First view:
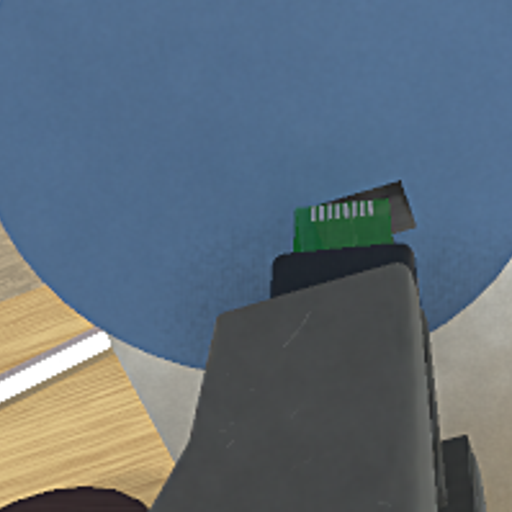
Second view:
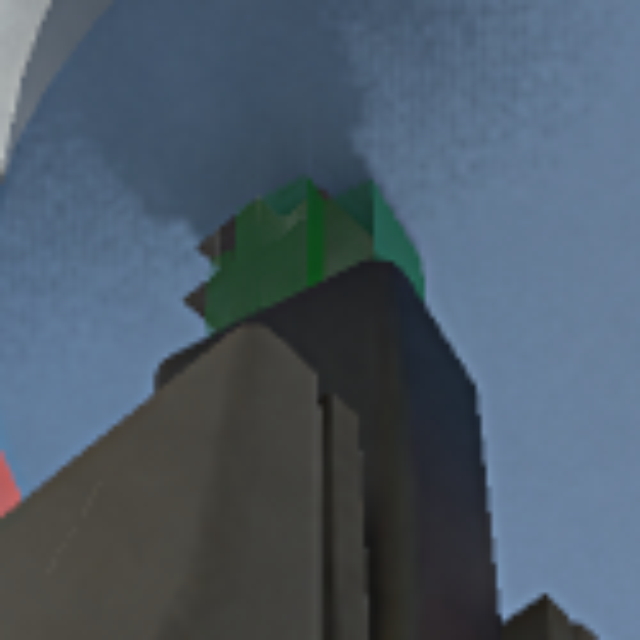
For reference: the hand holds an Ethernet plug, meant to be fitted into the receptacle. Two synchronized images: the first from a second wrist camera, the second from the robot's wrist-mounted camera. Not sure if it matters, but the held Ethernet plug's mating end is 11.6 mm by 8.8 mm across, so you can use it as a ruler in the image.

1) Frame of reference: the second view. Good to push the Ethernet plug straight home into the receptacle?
Not yet. Turn the Ethernet plug 13° counterclockwise, as seen from its tail end. Shift the Ethernet plug 2 mm left and 2 mm away from the camera. Then slide it straight in.
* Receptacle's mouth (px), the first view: [362, 217]
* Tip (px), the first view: [344, 225]
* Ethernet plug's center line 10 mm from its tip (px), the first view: [345, 267]
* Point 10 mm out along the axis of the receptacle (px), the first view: [365, 258]
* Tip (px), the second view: [316, 257]
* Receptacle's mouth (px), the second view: [288, 280]
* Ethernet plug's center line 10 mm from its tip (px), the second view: [316, 338]
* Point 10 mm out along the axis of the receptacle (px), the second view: [288, 363]
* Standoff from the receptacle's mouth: 0 mm
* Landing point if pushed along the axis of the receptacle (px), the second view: [316, 255]
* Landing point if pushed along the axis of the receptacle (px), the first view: [344, 224]

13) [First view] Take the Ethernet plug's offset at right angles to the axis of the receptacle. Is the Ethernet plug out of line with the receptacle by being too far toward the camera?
No

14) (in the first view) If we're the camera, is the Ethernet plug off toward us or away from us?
away from us
